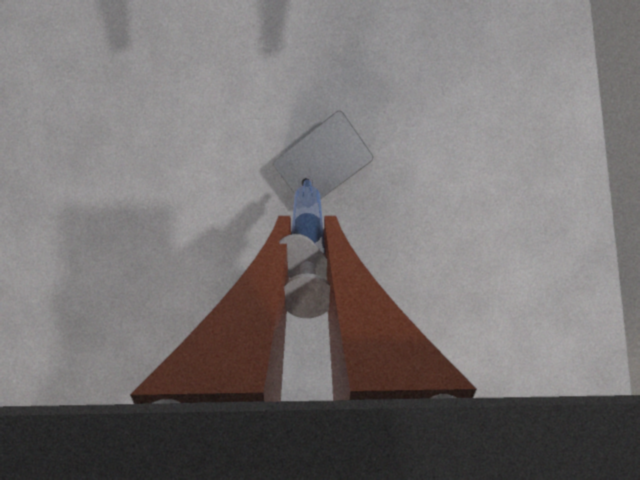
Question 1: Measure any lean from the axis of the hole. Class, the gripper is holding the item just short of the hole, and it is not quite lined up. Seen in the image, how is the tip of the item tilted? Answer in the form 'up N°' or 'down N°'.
up 18.1°

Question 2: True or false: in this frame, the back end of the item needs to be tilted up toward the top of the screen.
True

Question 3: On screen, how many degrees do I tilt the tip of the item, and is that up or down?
18.1°, down

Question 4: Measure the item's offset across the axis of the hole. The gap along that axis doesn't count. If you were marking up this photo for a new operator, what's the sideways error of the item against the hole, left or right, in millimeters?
Right, 3.8 mm

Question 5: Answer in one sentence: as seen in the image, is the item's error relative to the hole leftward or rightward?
Its error is rightward.

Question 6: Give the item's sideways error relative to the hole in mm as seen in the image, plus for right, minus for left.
+3.8 mm

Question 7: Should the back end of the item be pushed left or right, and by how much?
Left, 5.4°

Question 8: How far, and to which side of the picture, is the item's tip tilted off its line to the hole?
5.4° to the left
